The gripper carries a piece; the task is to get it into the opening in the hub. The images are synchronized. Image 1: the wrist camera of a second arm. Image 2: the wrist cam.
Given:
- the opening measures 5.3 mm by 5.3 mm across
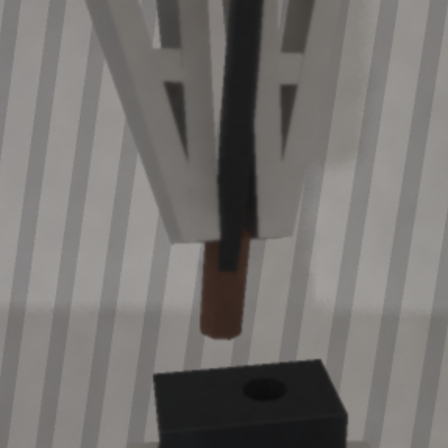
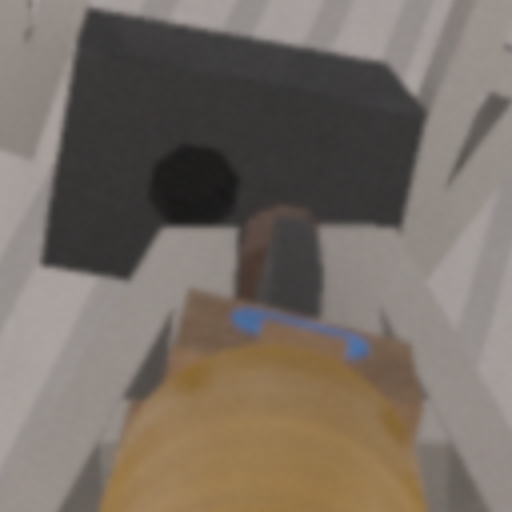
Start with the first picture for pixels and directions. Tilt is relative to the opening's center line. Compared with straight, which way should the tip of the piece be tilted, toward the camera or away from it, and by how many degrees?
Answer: Toward the camera, 1.5°
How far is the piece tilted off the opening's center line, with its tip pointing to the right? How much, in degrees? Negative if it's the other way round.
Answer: -6.2
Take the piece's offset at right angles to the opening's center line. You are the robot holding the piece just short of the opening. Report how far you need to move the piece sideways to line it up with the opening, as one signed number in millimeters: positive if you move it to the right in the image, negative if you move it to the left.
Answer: +5.0 mm
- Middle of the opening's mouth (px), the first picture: [265, 389]
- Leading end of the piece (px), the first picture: [220, 330]
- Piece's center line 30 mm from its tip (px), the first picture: [243, 32]
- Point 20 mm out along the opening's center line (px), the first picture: [263, 221]
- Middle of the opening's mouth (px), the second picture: [193, 188]
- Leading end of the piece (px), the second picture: [283, 245]
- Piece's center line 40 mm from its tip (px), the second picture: [268, 450]
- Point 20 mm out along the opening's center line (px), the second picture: [209, 276]
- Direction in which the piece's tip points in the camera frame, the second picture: [0.04, -0.22, 0.98]
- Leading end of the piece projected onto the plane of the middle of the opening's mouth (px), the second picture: [272, 213]
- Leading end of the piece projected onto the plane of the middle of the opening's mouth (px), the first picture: [222, 390]
